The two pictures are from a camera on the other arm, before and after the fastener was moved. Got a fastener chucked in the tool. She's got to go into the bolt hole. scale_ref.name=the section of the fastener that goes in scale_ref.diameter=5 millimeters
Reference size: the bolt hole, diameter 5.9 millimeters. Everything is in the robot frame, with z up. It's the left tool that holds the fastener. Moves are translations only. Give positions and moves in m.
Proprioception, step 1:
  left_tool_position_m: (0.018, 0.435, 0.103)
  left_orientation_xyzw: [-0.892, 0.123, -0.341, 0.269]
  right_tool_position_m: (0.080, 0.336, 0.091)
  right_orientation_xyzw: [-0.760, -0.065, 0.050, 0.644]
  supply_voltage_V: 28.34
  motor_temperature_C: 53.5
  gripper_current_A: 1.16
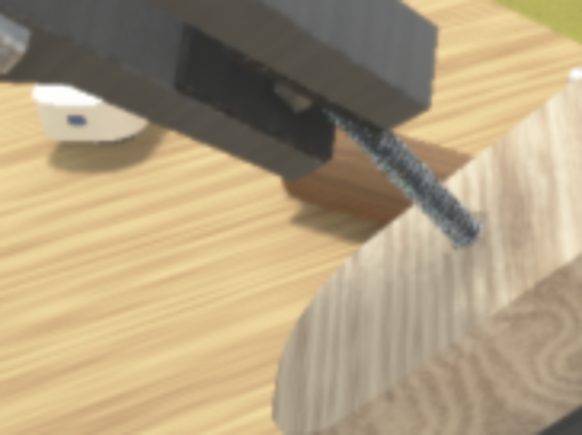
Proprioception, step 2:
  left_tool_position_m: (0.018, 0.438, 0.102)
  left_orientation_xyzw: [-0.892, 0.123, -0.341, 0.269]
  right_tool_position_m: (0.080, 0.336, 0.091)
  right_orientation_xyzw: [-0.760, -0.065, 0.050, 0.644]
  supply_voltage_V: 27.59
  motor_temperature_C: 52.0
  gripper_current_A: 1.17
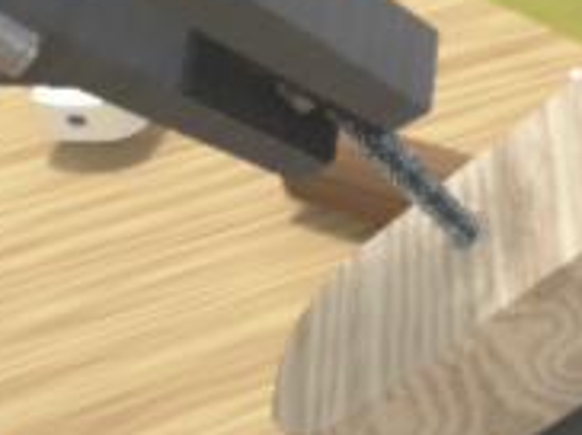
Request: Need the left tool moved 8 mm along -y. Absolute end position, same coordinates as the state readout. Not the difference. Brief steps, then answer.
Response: Now at (0.018, 0.438, 0.102)
Move by (0.000, -0.008, 0.000)
x: 0.018 + 0.000 = 0.018
y: 0.438 - 0.008 = 0.430
z: 0.102 + 0.000 = 0.102
=> (0.018, 0.430, 0.102)
